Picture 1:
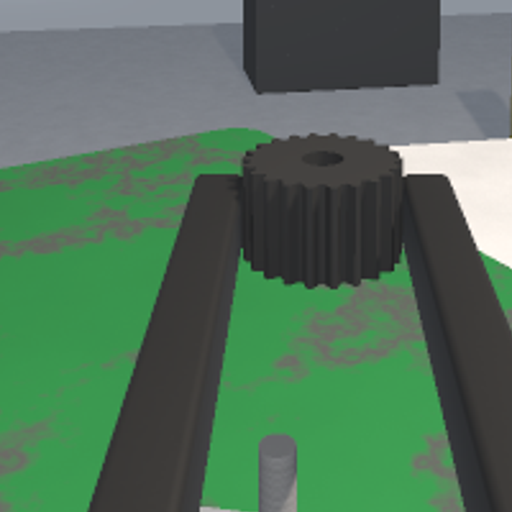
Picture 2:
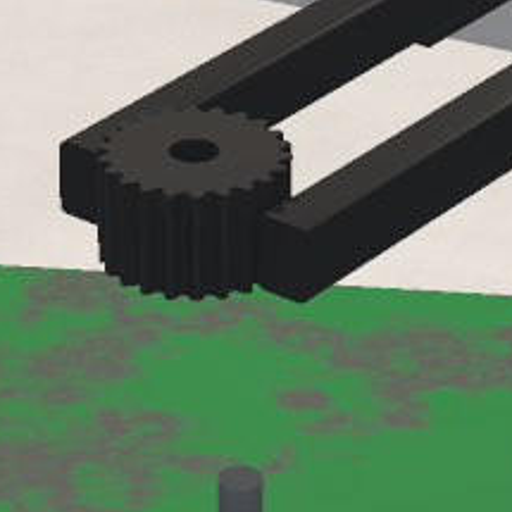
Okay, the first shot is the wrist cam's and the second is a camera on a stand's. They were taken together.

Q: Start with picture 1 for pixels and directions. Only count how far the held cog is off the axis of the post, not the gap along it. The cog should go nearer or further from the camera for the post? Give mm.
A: Nearer, 0.9 mm.
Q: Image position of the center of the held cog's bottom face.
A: (322, 251)
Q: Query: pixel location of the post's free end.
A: (277, 445)
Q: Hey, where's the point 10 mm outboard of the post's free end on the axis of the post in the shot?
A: (277, 382)
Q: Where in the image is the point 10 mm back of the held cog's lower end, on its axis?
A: (322, 184)
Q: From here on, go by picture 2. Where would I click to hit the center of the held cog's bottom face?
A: (194, 253)
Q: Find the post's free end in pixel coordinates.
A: (240, 477)
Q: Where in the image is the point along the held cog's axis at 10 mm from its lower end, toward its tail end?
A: (194, 179)
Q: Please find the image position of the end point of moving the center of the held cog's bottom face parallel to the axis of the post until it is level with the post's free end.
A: (193, 463)
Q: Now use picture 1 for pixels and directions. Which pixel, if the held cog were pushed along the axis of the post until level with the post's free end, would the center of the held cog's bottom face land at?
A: (321, 441)
